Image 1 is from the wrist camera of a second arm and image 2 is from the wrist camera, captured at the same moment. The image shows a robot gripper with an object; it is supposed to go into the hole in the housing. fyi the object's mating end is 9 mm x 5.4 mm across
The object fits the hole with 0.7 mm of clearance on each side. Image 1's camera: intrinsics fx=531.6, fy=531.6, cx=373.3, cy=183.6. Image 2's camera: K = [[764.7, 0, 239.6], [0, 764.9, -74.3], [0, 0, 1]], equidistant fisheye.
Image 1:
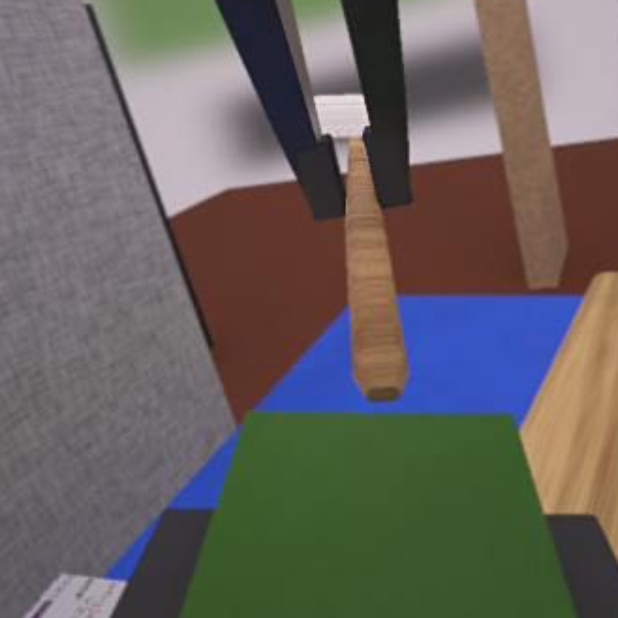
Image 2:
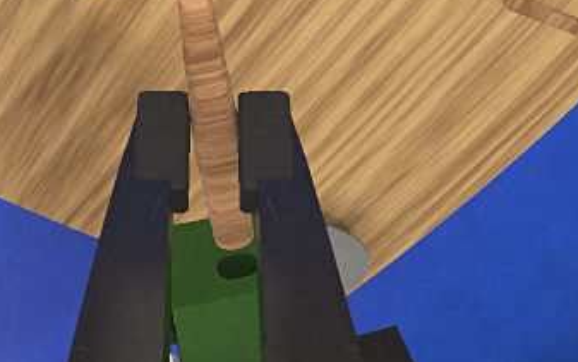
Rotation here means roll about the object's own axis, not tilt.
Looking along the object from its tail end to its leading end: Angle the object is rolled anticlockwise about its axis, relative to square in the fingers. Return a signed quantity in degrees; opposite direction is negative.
12
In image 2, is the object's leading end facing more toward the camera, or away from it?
away
